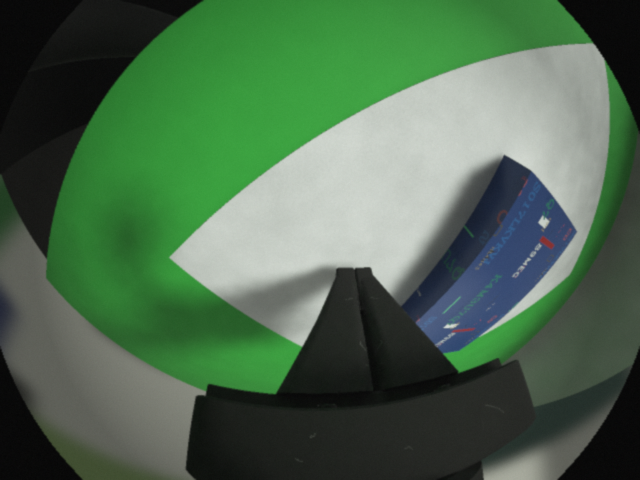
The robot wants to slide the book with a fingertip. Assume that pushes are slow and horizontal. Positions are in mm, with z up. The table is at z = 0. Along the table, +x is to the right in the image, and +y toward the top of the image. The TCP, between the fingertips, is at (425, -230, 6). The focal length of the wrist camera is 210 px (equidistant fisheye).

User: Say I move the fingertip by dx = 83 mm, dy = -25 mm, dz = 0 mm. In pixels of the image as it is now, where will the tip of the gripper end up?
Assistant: (460, 290)

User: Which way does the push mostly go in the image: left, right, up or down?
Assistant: right

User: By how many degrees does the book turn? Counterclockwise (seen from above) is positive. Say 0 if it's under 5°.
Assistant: 0

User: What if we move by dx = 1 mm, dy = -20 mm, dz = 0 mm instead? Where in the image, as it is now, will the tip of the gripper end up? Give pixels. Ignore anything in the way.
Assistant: (351, 295)
